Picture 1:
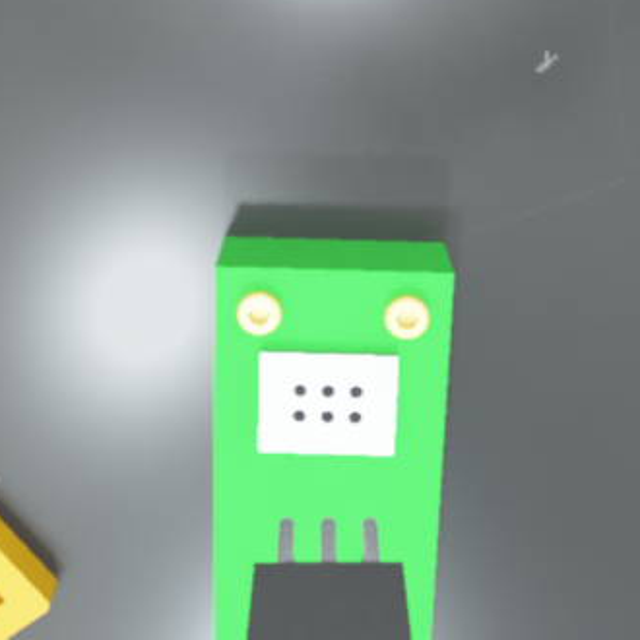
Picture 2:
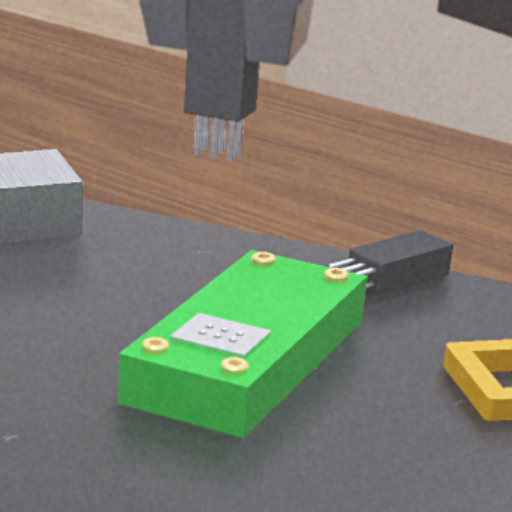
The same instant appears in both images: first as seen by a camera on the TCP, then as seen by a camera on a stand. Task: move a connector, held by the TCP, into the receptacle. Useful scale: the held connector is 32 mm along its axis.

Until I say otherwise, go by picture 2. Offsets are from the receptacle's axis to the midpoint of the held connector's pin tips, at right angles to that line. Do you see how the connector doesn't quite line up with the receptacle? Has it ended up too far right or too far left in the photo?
It's ended up too far left.

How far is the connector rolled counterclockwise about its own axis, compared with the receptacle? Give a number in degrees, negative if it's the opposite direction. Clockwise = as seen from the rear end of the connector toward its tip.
2

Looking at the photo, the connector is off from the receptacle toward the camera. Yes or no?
Yes

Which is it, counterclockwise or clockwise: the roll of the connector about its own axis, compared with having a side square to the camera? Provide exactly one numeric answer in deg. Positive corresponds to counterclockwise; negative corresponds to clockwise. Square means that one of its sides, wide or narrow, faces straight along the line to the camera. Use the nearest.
-23

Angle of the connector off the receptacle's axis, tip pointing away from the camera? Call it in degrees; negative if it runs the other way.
0

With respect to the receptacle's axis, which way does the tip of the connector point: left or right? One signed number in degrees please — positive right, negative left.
0
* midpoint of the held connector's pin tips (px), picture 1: (328, 541)
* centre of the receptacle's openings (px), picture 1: (327, 404)
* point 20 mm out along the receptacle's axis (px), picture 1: (327, 492)
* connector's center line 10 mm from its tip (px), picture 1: (328, 619)
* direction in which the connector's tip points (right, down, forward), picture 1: [0.00, -0.26, 0.96]
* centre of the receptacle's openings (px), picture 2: (221, 333)
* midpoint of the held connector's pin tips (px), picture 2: (217, 154)
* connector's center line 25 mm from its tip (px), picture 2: (225, 22)
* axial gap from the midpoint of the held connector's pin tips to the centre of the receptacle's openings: 41.2 mm
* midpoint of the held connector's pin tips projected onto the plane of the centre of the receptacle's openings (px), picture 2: (204, 348)
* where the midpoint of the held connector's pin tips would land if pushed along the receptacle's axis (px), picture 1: (328, 342)

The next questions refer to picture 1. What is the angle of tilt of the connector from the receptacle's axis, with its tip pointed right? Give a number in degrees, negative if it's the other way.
0
